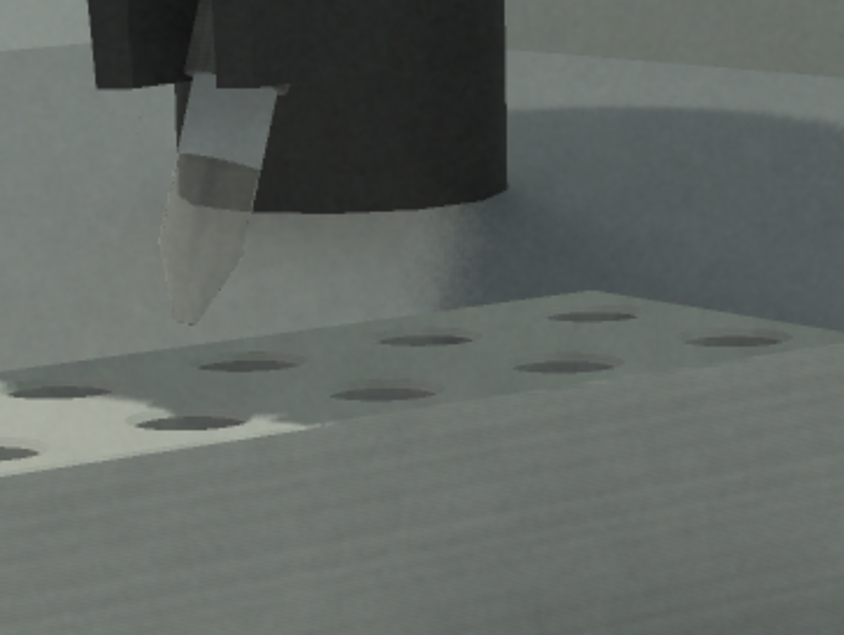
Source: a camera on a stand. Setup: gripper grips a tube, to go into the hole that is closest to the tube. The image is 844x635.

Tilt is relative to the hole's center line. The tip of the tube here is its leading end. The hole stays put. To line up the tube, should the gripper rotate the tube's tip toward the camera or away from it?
Rotate the tip 12.5° away from the camera.
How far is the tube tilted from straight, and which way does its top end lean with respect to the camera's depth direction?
12.5 degrees, top end away from the camera
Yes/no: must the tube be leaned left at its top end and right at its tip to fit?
yes
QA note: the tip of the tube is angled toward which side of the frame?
Left
